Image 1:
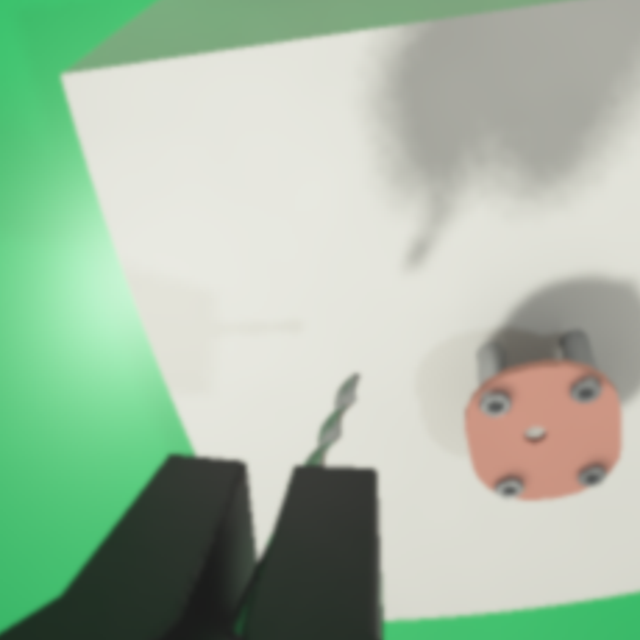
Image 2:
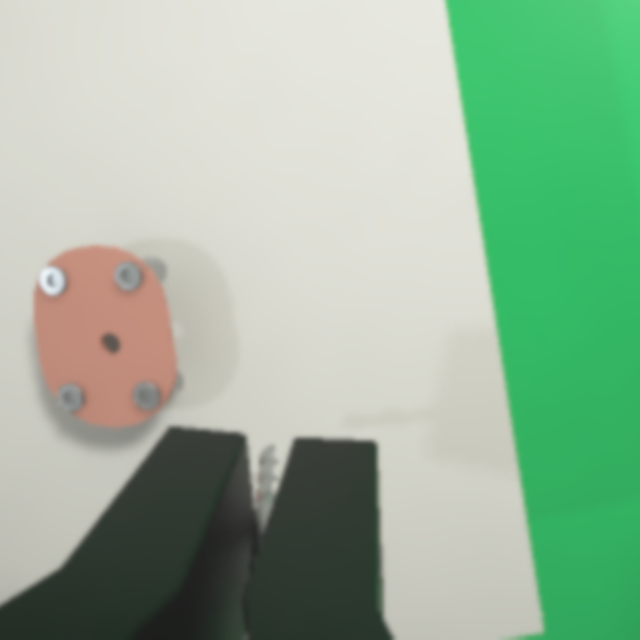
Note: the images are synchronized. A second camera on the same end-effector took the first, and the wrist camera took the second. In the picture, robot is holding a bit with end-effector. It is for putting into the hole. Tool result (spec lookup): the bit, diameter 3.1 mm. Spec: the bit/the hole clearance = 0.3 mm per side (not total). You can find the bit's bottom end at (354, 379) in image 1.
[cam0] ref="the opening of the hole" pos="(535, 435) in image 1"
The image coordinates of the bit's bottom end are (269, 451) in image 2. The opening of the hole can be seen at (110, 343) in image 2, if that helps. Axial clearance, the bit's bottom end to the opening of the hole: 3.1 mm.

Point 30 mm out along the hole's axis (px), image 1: (554, 581)
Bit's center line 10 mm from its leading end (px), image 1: (335, 422)
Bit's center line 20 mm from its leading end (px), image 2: (267, 495)
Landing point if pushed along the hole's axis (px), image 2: (273, 446)
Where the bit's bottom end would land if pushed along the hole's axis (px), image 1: (356, 366)

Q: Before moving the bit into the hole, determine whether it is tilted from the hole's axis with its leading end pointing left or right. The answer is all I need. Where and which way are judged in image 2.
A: Left

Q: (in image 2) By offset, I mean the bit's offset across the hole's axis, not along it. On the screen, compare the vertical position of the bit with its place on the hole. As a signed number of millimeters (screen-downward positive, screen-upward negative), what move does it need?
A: -15.1 mm

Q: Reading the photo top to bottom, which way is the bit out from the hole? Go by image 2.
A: Toward the bottom

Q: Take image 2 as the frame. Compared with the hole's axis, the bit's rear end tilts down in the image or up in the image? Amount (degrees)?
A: 0 deg
